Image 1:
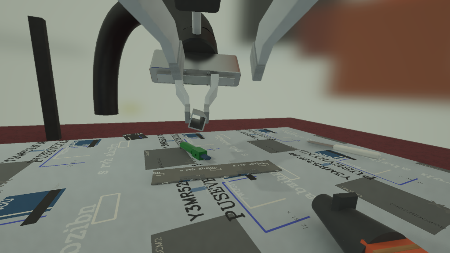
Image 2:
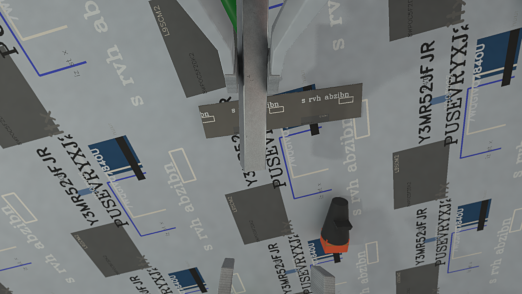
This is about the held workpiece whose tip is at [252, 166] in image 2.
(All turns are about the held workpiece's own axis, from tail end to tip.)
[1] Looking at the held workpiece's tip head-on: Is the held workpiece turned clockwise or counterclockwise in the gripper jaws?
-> Clockwise

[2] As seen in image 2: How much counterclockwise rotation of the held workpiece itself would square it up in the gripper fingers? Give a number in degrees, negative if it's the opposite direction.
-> -16

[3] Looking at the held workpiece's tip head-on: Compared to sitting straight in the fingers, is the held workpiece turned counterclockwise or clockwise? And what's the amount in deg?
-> Clockwise, 16°

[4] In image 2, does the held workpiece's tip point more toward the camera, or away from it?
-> Away
